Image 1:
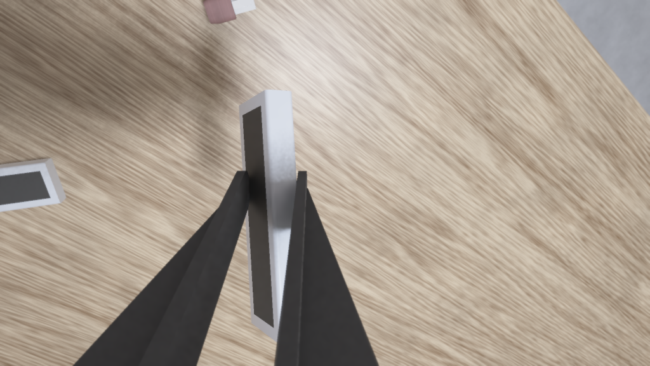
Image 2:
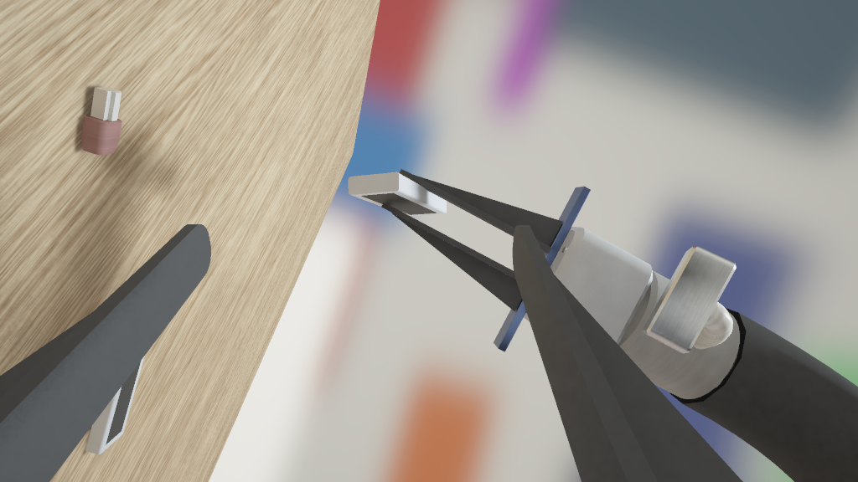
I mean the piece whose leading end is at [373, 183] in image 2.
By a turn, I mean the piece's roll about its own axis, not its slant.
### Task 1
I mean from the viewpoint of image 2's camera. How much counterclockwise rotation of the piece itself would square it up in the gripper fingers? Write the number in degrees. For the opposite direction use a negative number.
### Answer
-29
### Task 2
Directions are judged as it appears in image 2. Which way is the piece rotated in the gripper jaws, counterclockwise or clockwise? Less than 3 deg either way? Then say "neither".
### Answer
Counterclockwise
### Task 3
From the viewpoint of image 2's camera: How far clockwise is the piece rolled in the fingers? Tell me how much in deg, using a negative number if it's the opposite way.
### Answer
-29
